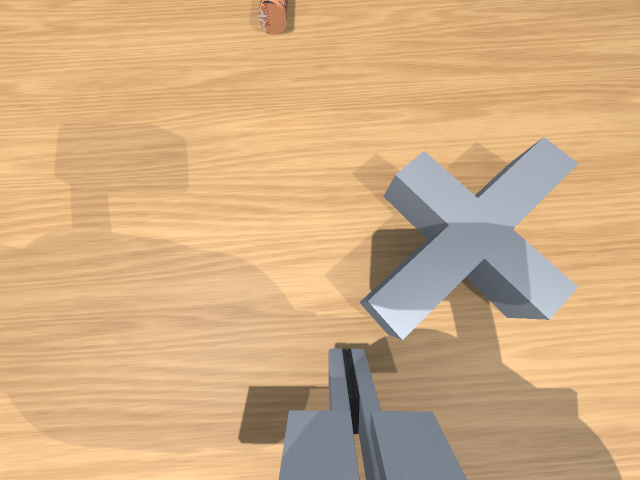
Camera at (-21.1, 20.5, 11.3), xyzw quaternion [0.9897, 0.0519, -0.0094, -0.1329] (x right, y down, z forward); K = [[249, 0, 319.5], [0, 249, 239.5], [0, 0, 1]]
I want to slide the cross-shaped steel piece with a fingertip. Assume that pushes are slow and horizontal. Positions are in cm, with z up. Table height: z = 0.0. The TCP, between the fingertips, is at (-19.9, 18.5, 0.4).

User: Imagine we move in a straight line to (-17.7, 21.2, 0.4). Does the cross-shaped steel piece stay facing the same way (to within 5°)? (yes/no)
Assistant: yes

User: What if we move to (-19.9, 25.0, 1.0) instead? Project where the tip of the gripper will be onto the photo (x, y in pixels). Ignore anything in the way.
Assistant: (358, 206)
